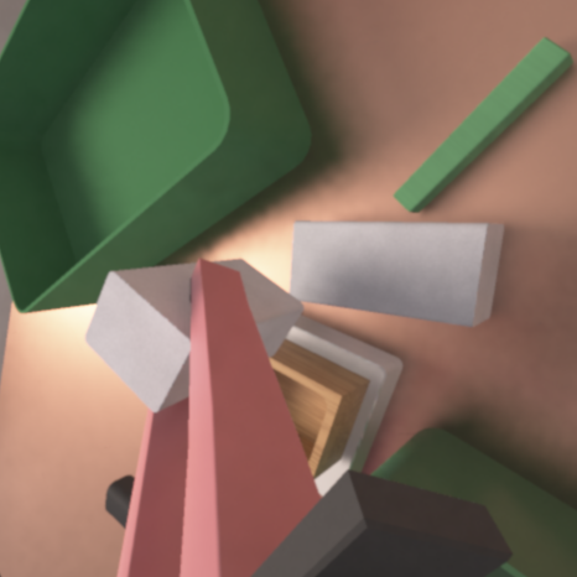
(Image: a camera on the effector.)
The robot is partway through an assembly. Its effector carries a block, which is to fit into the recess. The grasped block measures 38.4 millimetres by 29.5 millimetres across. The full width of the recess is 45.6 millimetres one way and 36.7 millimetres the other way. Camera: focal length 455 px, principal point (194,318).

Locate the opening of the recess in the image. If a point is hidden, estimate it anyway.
(275,409)

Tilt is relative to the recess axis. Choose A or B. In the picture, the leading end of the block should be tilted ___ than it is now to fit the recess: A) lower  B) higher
A

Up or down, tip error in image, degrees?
Up 4°

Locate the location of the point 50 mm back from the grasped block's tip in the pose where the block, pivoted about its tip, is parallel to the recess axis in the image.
(176,322)

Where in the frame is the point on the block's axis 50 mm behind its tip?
(189,325)

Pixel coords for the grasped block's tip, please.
(255,306)

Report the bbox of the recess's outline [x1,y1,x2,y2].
[230, 353, 330, 469]

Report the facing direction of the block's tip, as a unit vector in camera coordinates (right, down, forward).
[0.59, -0.16, 0.79]

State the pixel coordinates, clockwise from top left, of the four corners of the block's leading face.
(239,256), (306,305), (272,358), (211,307)

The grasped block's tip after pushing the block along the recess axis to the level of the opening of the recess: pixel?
(261,305)

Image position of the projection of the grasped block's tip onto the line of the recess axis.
(269,412)

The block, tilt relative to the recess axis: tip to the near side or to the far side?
Far side

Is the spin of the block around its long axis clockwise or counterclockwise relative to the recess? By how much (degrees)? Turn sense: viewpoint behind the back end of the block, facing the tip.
Clockwise, 16°
